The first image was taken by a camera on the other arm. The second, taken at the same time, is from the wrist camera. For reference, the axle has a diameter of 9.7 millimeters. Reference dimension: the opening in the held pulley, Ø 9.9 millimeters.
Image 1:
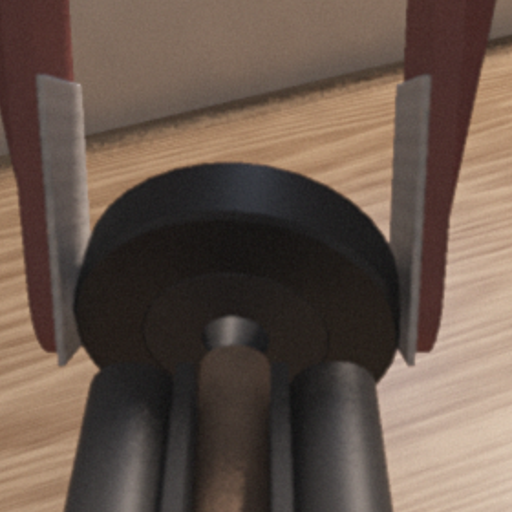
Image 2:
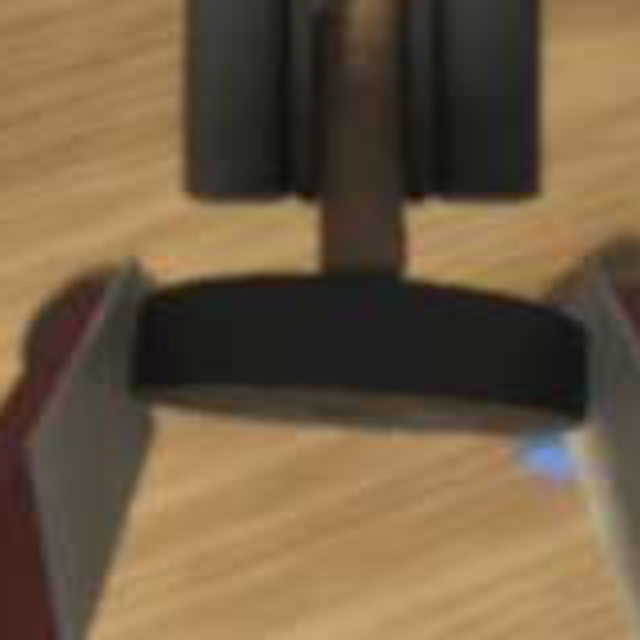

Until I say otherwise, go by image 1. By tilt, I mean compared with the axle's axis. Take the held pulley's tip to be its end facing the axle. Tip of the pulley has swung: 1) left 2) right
1
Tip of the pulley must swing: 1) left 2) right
2
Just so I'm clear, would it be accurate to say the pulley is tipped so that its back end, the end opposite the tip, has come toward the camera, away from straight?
Yes
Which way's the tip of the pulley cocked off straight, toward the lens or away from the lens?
Away
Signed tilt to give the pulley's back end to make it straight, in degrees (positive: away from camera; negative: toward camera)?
+2°
